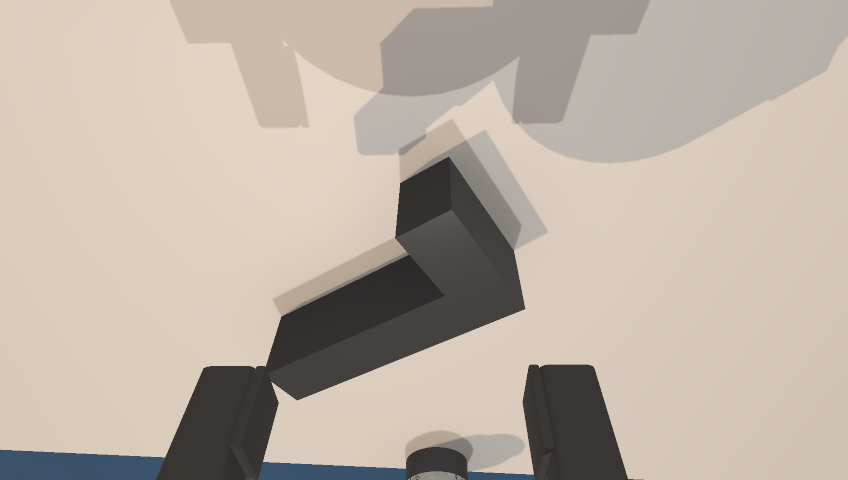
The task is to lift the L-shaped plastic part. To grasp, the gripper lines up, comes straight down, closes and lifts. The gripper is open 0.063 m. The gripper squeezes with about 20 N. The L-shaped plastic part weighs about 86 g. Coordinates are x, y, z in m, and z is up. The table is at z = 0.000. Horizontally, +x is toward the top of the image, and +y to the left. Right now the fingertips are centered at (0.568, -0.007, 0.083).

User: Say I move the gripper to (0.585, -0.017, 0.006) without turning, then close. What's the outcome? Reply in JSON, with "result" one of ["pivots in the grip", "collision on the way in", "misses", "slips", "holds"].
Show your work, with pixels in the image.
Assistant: Open fingertips: (346, 168) and (527, 165)
Their height above the table: 0.006 m
Way in: clear.
The fingers overlap it by 0.027 m from their tips.
They meet a corner or a slope.
That's too steep for friction to hold.
Answer: {"result": "slips"}

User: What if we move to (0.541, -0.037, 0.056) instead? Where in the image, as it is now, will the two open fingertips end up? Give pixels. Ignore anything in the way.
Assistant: (400, 364) and (595, 363)

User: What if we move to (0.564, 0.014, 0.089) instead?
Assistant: (186, 412) and (440, 412)

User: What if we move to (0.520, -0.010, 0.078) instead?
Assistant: (313, 462) and (511, 462)

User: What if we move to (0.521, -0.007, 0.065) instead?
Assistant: (312, 421) and (499, 421)
